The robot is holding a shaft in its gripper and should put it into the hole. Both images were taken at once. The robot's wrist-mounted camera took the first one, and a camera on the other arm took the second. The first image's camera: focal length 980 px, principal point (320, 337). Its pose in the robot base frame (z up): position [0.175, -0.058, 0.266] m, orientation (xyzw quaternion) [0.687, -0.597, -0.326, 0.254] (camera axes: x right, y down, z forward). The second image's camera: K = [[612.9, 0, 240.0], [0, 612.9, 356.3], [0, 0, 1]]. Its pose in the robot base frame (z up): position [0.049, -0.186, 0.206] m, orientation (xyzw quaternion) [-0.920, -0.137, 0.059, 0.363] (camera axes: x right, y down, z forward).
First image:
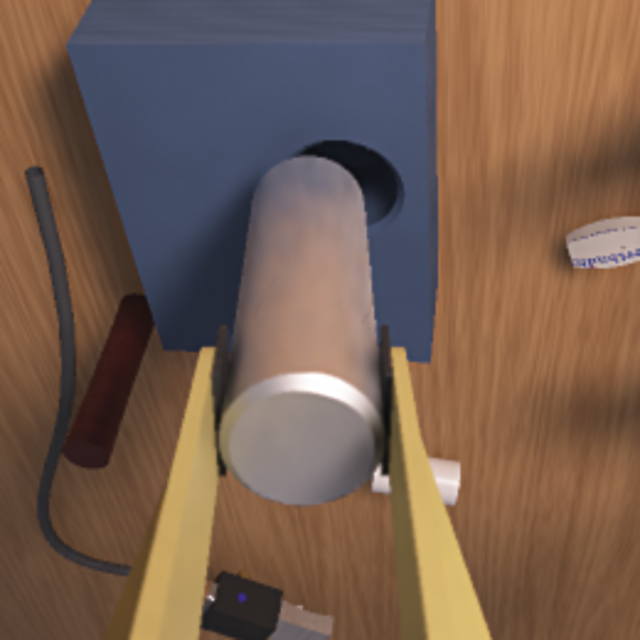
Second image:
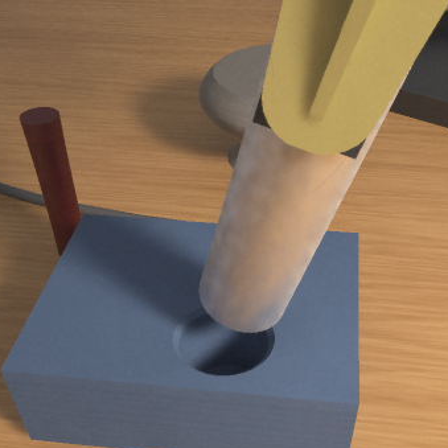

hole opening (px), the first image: (340, 191)
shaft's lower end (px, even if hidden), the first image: (308, 206)
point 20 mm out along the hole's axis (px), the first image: (331, 240)
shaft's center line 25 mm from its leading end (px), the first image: (307, 248)
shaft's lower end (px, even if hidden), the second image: (241, 298)
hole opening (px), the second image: (223, 337)
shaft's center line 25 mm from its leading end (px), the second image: (260, 250)
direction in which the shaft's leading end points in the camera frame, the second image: [-0.24, 0.51, 0.83]
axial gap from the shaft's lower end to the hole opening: 12.5 mm
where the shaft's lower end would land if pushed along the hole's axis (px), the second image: (241, 325)
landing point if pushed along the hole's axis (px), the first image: (315, 176)

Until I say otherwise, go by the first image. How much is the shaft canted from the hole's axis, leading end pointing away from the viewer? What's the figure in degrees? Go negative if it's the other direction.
18

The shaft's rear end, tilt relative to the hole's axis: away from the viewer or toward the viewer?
toward

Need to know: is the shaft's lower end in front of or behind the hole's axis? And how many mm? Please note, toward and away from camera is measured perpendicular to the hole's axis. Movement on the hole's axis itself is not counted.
3.4 mm in front

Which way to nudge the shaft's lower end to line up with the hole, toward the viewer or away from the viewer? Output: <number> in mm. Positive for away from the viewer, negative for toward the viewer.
3.4

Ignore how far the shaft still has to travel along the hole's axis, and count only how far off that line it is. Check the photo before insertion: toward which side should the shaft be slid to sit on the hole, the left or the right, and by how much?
The right, 7.8 mm

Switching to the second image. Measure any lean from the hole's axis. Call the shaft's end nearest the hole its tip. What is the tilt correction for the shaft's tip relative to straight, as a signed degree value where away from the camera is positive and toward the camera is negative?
-12°

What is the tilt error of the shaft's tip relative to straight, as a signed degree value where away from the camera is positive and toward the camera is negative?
+12°
